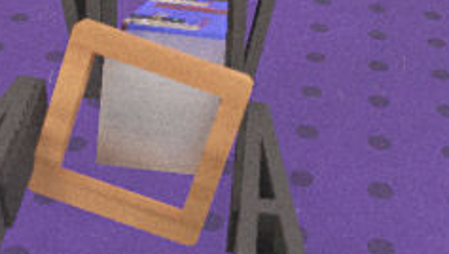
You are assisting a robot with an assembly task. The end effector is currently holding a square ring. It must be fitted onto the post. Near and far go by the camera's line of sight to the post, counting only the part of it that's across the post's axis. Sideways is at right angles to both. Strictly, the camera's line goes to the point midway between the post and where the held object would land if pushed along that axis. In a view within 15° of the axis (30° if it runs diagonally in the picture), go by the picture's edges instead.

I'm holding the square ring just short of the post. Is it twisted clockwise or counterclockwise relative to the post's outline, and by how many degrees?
Clockwise, 12.7 degrees.
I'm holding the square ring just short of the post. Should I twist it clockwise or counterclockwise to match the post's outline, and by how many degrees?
Counterclockwise, 12.7 degrees.
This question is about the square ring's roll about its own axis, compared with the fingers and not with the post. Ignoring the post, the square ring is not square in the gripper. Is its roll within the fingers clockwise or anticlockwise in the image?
Clockwise
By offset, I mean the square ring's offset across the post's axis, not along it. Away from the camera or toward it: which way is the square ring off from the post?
away
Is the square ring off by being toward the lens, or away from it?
Away from the lens, 0.9 mm.
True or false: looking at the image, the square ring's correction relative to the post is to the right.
True
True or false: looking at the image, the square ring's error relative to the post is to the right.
False
